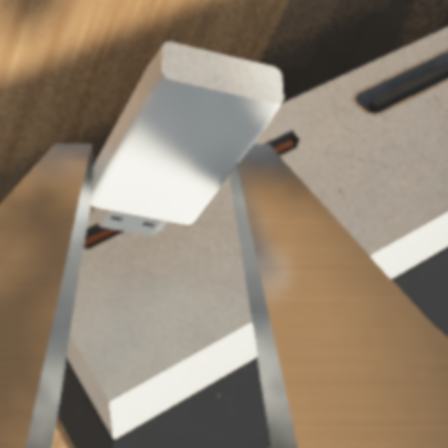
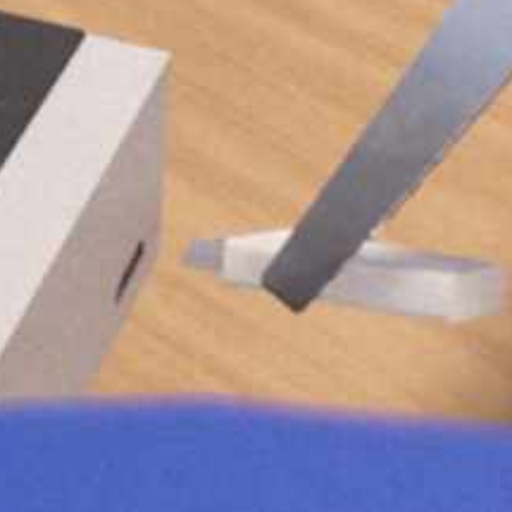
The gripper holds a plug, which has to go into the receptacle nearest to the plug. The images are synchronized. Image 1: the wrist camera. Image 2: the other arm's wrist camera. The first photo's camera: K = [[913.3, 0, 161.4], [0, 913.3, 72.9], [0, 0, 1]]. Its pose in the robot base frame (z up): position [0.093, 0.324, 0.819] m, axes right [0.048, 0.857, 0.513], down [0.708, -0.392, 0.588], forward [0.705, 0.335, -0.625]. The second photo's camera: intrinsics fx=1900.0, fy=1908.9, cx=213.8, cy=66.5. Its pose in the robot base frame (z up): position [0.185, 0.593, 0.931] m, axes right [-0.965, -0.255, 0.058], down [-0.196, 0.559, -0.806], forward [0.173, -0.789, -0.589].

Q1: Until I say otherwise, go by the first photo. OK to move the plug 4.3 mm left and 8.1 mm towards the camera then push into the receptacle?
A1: Not yet. That move goes the wrong way. Tilt the plug's back end 19° left and 11° away from the camera, pivoting on its tip. Turn it 31° counterclockwise, as seen from its back end. Move the plug 4.3 mm left and 8.1 mm away from the camera. Then push it straight in.
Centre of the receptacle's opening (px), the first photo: [104, 230]
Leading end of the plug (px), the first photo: [126, 221]
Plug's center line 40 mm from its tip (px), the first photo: [203, 103]
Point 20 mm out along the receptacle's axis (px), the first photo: [98, 166]
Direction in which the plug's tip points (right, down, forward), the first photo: [-0.33, 0.58, 0.75]
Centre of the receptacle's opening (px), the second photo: [130, 269]
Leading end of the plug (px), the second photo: [207, 248]
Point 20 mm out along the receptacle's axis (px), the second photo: [244, 298]
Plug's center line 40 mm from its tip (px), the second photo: [428, 285]
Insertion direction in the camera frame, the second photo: [-0.95, -0.22, 0.20]
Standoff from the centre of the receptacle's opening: 13.1 mm
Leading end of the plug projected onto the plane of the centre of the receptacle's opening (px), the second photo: [131, 229]
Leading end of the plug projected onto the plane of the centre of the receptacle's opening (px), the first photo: [128, 261]
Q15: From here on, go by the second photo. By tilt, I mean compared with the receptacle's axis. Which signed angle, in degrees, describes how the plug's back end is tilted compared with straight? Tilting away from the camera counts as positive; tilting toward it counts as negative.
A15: -21°
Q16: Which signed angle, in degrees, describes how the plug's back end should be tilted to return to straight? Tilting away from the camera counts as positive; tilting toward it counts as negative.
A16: +21°
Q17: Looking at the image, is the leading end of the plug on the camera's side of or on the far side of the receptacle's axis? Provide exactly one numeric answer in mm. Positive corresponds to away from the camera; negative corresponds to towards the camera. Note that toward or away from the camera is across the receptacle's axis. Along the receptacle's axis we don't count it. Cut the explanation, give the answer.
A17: -6.6
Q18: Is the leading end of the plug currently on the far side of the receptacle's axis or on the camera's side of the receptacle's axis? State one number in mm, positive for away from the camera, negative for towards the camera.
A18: -6.6
